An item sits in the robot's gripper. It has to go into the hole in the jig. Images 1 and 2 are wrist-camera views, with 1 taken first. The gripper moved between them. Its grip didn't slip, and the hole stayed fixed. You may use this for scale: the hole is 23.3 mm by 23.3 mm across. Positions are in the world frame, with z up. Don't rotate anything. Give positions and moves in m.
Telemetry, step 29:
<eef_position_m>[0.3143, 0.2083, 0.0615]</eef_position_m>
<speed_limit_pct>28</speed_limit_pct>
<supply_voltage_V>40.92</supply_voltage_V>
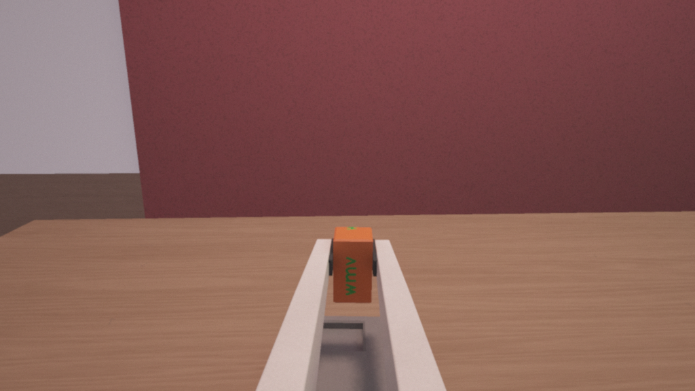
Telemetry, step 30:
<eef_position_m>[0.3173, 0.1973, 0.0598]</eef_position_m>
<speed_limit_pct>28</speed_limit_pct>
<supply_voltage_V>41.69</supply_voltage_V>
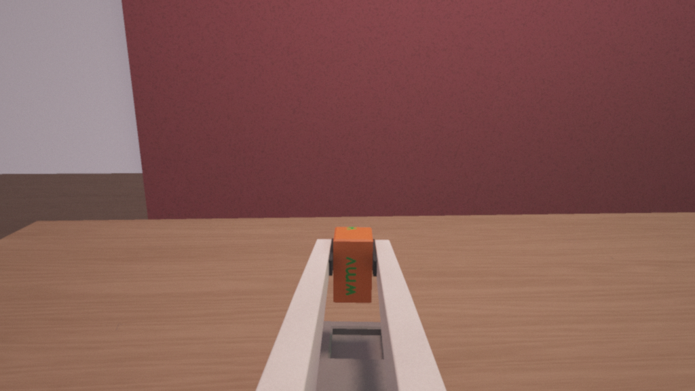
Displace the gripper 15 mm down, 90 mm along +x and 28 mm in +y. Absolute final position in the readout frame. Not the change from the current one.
[0.4073, 0.2253, 0.0448]
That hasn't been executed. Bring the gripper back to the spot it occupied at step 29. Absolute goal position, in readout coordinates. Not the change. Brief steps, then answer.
Now at [0.3173, 0.1973, 0.0598]
Move by [-0.0030, 0.0110, 0.0017]
x: 0.3173 - 0.0030 = 0.3143
y: 0.1973 + 0.0110 = 0.2083
z: 0.0598 + 0.0017 = 0.0615
Final answer: [0.3143, 0.2083, 0.0615]
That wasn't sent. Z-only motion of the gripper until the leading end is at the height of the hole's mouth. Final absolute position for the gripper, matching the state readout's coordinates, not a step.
[0.3173, 0.1973, 0.0360]
